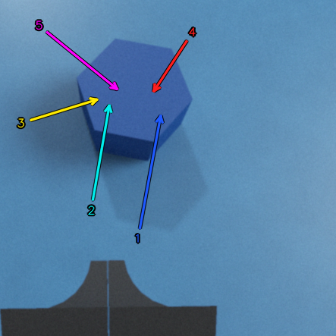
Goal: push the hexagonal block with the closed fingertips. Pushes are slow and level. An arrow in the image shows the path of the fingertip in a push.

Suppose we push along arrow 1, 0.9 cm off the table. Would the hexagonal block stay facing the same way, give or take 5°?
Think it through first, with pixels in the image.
The push goes from (139, 228) to (160, 116).
In the image, it goes mostly up.
The center of mass is at (132, 102). Projected to the push's height, it's at (131, 109).
The push's line passes right of the center of mass.
Pushing up, right of the center of mass, turns it counterclockwise.
Answer: No.
